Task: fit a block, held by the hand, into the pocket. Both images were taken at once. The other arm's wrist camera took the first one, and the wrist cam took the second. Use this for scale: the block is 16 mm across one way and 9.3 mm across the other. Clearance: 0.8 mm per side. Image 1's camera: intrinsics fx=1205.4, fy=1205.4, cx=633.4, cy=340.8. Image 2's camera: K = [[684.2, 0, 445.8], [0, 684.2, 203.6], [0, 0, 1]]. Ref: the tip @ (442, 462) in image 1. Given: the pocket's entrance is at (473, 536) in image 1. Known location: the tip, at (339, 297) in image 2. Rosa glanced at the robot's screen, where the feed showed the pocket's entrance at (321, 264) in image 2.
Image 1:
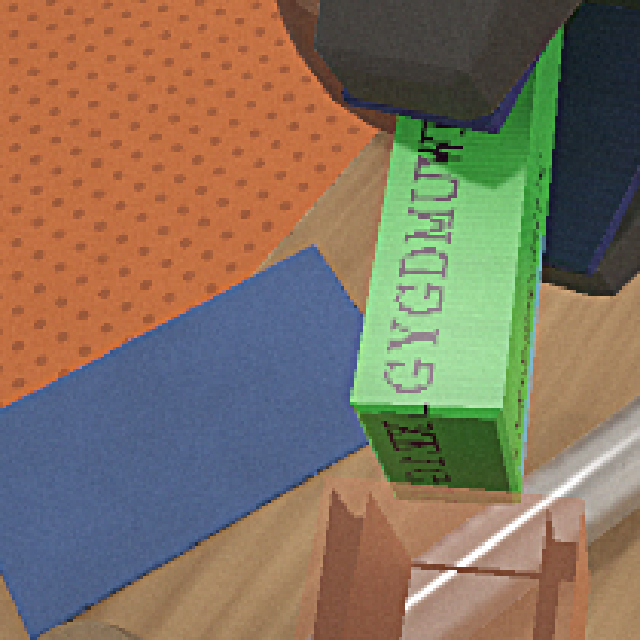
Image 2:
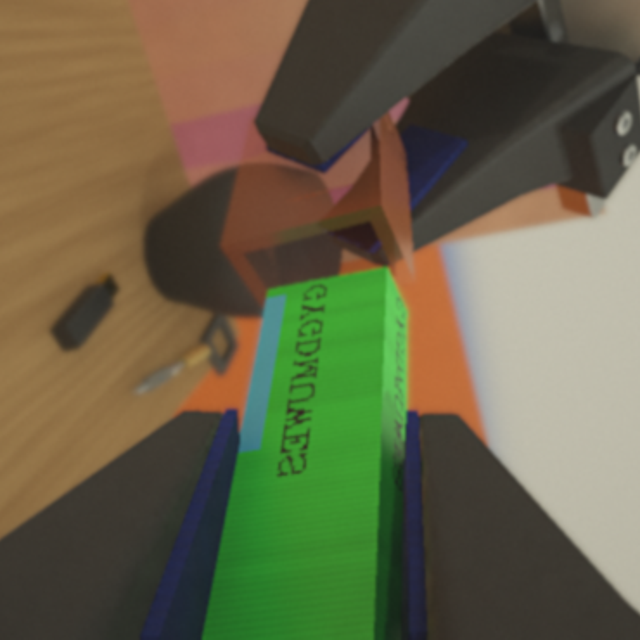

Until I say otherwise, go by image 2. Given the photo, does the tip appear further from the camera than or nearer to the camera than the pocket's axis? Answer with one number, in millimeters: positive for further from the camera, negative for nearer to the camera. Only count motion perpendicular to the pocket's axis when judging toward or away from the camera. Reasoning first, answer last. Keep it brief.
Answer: Image 2: tip at (339, 297), pocket at (321, 264)
Image 1: tip at (442, 462), pocket at (473, 536)
Let g be the gap along the axis, d the offset away from image 2's camera, and s the offset to the right in image 2
s ≈ 2.6 mm
In image 2 it looks 4.2 mm out along the axis: 0.71 g + 0.7 d - 0.01 s = 4.2
In image 1 it looks 4.5 mm out along the axis: 0.97 g - 0.13 d + 0.21 s = 4.5
Solving: g = 4.3 mm, d = 1.7 mm
So: 1.7

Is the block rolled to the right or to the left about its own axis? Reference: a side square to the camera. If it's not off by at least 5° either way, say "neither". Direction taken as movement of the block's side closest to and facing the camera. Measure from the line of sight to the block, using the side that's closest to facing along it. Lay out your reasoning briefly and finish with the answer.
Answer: Across its tip, its midline runs from (286, 307) to (394, 287)
Square to the camera, that would run from (281, 293) to (396, 302)
So it's rolled about 24° to the left
So: left

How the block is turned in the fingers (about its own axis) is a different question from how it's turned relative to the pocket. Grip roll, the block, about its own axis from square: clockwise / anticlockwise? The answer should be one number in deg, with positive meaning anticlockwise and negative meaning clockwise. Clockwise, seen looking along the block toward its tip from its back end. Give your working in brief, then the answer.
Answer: Across its tip, its midline runs from (286, 307) to (394, 287)
Square in the fingers, that would run from (281, 296) to (396, 299)
So it's rolled about 19° anticlockwise
So: 19

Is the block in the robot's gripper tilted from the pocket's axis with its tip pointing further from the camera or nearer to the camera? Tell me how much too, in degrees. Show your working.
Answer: Tip at (339, 297)
30 mm back along its center line: (316, 533)
If it were straight, that would be at (330, 525)
The difference has a component of 8.5 px further from the camera
At about 4.62 px/mm, that's 8.5 / 4.62 = 1.8 mm
Its back end leans asin(1.8 / 30) = 3° that way, so its tip points nearer to the camera
So: nearer, 3°
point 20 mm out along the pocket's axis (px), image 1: (510, 270)
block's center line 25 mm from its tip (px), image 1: (480, 157)
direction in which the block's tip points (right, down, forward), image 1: [-0.04, 0.88, -0.47]
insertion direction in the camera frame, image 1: [-0.08, 0.91, -0.41]
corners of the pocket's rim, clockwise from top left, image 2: (242, 253), (370, 220), (395, 275), (276, 305)
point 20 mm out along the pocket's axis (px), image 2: (312, 391)
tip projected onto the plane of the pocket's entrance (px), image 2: (340, 273)
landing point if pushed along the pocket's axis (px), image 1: (432, 526)
